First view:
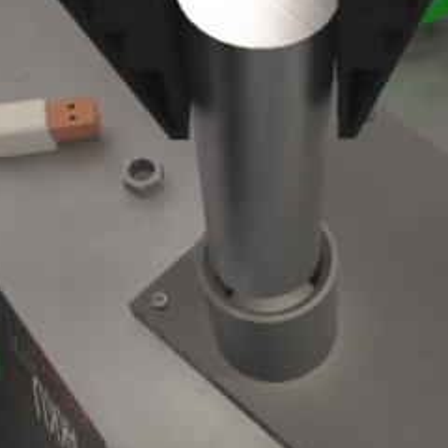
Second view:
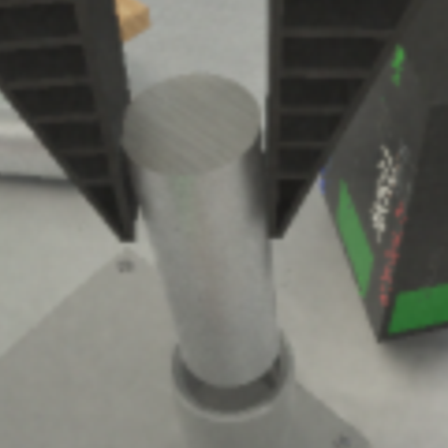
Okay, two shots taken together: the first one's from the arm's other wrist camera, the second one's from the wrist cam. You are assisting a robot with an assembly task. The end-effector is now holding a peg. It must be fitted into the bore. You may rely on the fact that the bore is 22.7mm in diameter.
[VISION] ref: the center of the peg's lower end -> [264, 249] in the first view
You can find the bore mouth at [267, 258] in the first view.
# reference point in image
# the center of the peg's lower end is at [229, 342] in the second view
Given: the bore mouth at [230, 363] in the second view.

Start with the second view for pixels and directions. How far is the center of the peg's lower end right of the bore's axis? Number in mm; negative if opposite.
0.2
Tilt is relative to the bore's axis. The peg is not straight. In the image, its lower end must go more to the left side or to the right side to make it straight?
left
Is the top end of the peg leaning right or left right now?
Left
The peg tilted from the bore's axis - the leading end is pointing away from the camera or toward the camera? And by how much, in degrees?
0°
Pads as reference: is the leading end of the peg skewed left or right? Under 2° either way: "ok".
right
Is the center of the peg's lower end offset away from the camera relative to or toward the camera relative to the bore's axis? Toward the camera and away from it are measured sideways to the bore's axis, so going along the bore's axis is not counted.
away
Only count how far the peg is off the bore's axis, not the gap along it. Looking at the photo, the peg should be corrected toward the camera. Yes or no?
Yes
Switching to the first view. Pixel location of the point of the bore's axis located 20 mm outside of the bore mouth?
[260, 206]
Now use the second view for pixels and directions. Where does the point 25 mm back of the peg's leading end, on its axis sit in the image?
[218, 280]
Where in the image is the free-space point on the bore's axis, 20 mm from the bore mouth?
[227, 317]
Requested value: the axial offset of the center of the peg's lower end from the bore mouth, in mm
6.7
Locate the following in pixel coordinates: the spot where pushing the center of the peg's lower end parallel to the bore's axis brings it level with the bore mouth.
[230, 356]
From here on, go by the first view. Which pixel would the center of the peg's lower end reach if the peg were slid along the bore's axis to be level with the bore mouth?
[266, 265]
